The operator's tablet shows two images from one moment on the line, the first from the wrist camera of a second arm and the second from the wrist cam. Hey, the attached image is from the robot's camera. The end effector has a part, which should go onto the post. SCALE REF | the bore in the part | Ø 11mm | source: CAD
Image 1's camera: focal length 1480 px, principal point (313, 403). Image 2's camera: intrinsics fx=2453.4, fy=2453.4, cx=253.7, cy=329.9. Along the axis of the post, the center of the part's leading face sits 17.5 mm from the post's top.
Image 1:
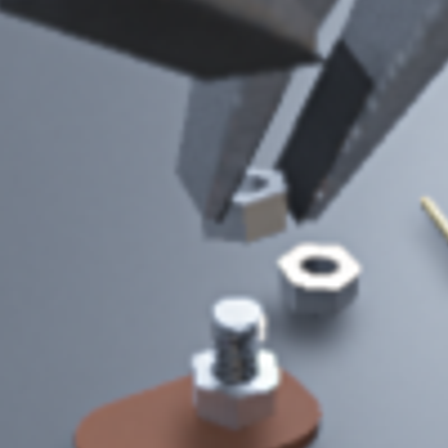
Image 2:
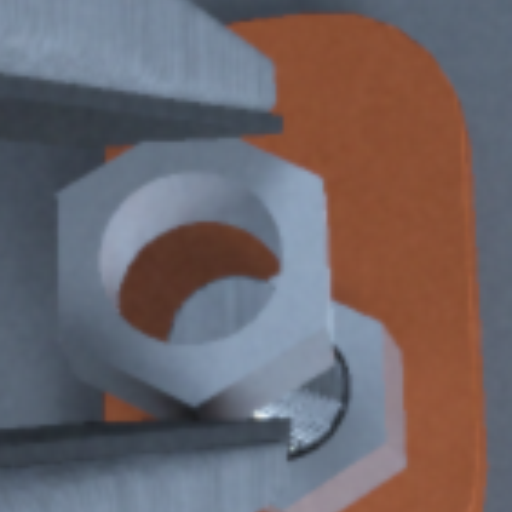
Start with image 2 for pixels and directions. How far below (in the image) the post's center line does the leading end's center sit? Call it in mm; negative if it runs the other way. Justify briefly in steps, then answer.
Leading end at (203, 303), post at (233, 339)
Gap along the axis ≈ 17.5 mm
Pushed straight on, it lands at (268, 374)
Its miss has a component of 37.5 px toward the bottom of the picture
Scale that way ≈ 13.78 px/mm
Offset = 37.5 / 13.78 = 2.7 mm
So: 2.7
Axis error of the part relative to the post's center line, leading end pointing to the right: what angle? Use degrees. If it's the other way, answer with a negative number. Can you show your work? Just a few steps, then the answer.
Leading end at (203, 303)
10 mm back along its center line: (188, 249)
If it were straight, that would be at (160, 254)
The difference has a component of 27.9 px to the right
At about 16.36 px/mm, that's 27.9 / 16.36 = 1.7 mm
Its back end leans asin(1.7 / 10) = 10° that way, so its leading end points to the left
So: -10
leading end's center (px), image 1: (244, 226)
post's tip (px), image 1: (237, 311)
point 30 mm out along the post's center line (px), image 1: (240, 177)
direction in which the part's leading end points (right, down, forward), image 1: [0.06, 0.87, 0.50]
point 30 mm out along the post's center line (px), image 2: (107, 200)
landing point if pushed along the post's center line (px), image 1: (242, 302)
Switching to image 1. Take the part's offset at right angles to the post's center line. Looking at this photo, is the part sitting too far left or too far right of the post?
It's sitting too far right.
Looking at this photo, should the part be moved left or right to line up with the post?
It should be moved left.
